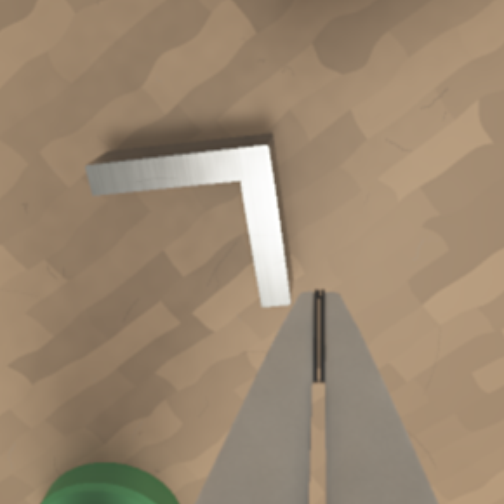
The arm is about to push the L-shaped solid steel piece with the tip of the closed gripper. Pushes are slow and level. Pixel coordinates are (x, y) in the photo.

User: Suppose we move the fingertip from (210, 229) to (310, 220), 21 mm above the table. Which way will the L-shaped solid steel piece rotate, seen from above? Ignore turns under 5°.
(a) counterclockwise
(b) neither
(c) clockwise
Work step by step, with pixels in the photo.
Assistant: In the photo, it goes mostly right.
The center of mass is at (223, 194). Projected to the push's height, it's at (221, 198).
The push's line passes below the center of mass.
Pushing right, below the center of mass, turns it counterclockwise.
Answer: a
